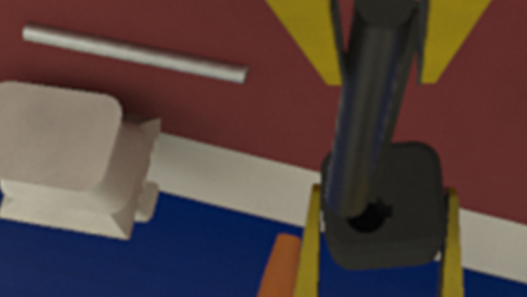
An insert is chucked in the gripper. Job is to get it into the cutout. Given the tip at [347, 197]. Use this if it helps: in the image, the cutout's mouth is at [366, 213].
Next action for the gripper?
Tilt the insert's tail end 6° left and 10° down in the image, pivoting on its tip. Roll it 4° counterclockwise, as seen from its tail end. Move the insert 3.6 mm right and 1.6 mm up in the image. Then guide it straight in.
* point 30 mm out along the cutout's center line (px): [363, 187]
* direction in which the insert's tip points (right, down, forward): [-0.07, 0.48, 0.87]
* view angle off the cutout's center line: 11°
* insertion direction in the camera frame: [0.04, 0.32, 0.95]
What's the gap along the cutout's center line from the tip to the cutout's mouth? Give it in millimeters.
Unclear when looking along the axis: probably 23 to 49 mm. A side view would settle it.
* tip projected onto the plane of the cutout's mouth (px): [351, 219]
